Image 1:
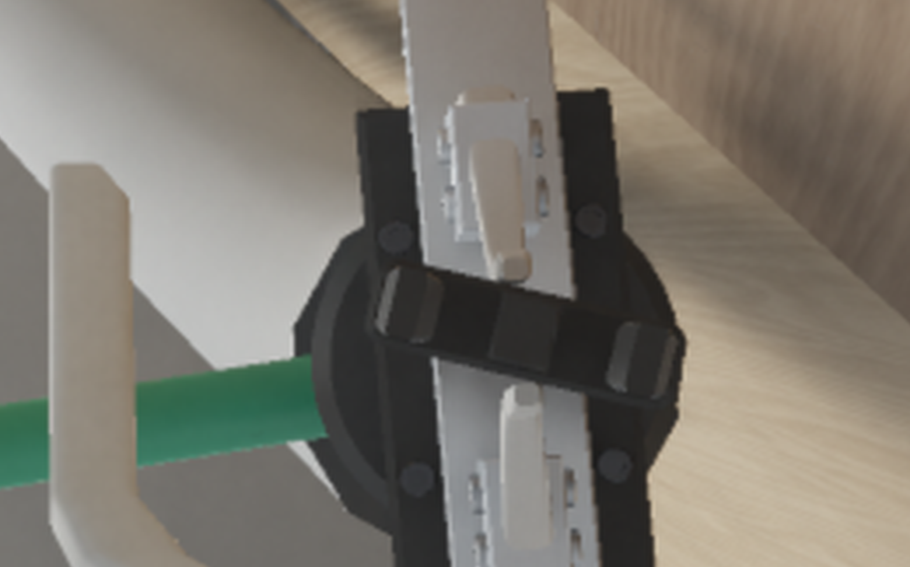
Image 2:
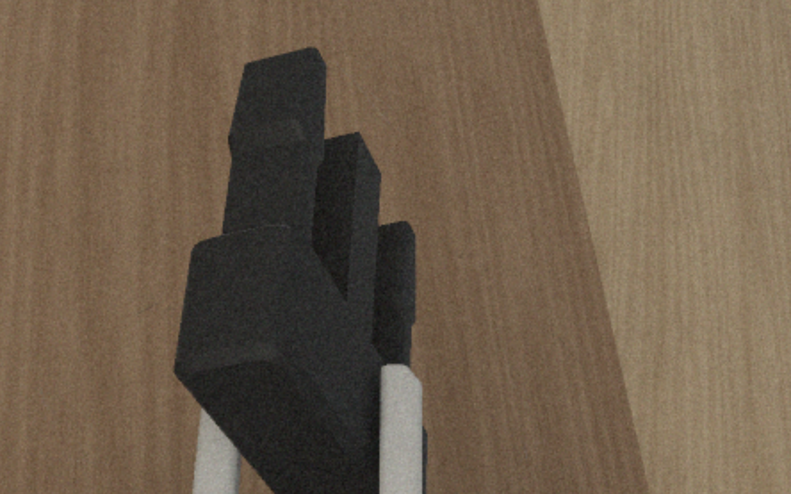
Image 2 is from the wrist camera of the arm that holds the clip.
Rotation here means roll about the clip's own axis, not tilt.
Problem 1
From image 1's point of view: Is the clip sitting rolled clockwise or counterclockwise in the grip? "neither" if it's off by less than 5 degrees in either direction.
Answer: Clockwise
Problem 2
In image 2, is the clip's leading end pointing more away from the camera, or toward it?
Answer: Away
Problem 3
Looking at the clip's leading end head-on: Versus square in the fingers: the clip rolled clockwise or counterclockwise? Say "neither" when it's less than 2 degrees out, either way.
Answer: Clockwise
